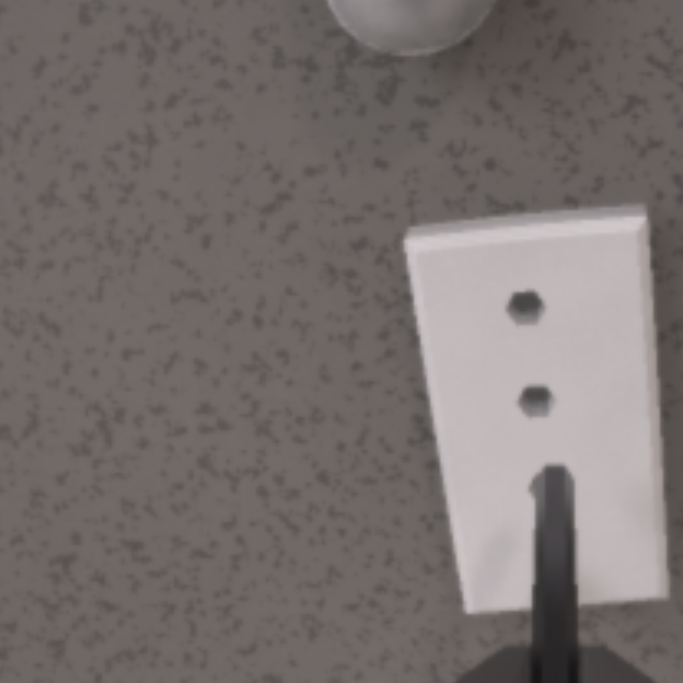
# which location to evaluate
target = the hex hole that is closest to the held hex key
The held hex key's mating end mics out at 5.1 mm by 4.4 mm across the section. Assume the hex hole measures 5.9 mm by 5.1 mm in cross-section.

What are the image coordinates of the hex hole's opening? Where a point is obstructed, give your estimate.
(536, 401)
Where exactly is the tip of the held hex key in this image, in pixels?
(554, 477)
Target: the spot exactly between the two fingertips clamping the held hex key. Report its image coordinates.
(554, 672)
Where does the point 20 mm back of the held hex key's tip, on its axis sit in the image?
(554, 555)
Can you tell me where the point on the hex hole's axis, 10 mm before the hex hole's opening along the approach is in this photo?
(535, 430)
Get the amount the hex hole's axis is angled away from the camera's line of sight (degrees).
24
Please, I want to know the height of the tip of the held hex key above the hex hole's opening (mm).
16.4
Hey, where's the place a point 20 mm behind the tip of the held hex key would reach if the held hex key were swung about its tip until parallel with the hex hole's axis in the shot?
(554, 555)
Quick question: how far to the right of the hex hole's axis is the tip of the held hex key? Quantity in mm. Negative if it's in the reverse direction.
2.7
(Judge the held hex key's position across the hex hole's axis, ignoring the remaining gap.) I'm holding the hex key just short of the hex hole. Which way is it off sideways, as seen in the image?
Right.
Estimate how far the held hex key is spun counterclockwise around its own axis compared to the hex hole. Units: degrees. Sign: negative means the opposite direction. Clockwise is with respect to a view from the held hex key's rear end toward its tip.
-5
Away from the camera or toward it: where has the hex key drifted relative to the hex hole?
Away from it
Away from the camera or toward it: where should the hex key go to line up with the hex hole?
Toward it
